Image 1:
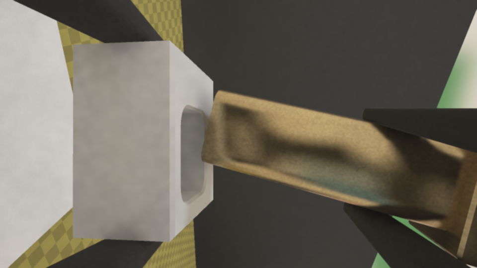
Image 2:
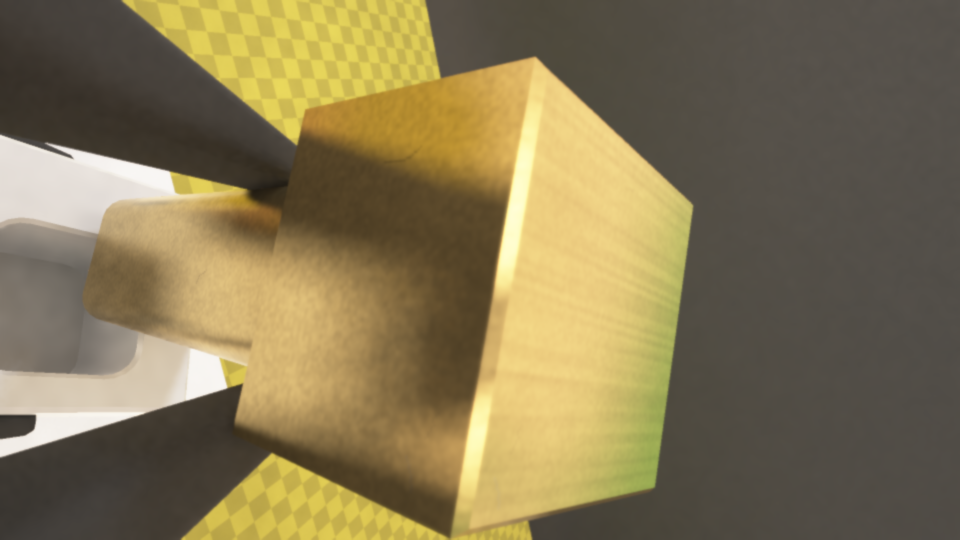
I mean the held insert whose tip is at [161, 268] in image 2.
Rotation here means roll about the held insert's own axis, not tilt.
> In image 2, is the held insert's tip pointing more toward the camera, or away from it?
Away
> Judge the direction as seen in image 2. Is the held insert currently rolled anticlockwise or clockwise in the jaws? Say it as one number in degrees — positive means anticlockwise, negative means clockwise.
-13
